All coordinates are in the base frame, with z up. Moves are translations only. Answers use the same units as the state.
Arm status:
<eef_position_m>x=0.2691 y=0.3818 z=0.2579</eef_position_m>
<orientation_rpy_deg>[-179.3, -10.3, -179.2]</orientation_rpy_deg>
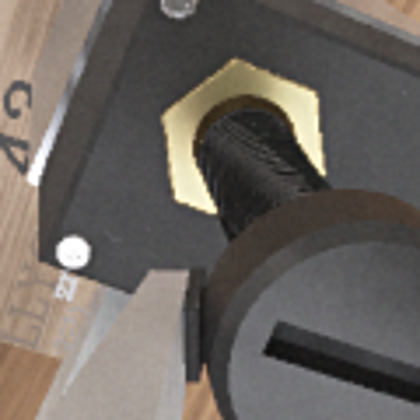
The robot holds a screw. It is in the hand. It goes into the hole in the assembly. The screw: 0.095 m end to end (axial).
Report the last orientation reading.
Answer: [-179.3, -10.3, -179.2]
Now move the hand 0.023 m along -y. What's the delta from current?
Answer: x=0.0000 y=-0.0230 z=0.0000
